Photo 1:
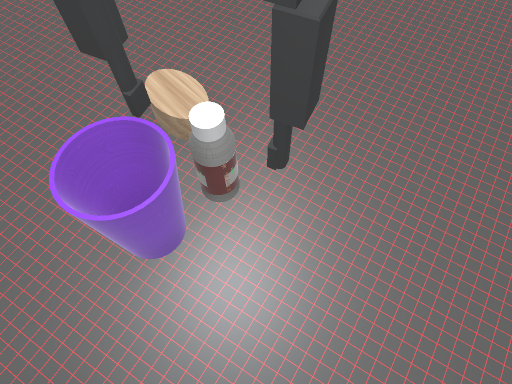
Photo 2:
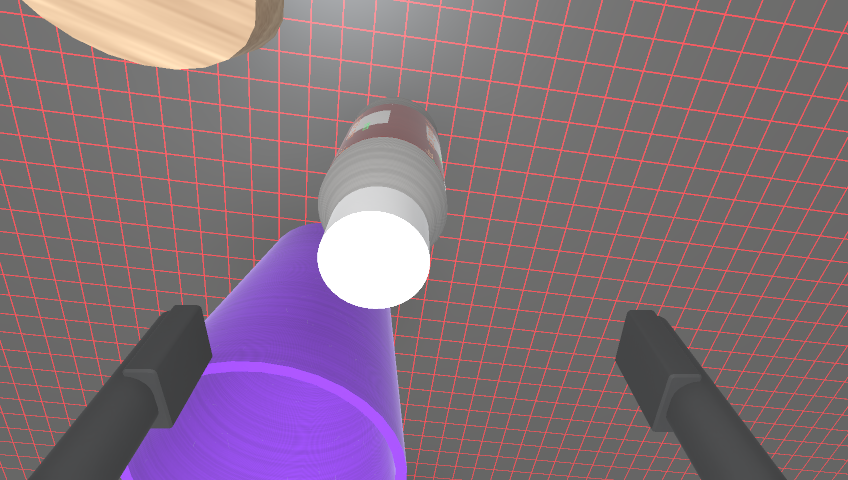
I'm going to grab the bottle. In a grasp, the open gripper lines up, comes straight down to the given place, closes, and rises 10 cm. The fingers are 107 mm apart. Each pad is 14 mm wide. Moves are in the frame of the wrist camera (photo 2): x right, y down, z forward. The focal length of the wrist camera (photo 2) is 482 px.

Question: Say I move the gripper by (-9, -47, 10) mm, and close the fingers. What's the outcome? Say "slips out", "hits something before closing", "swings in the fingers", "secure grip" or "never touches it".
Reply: slips out
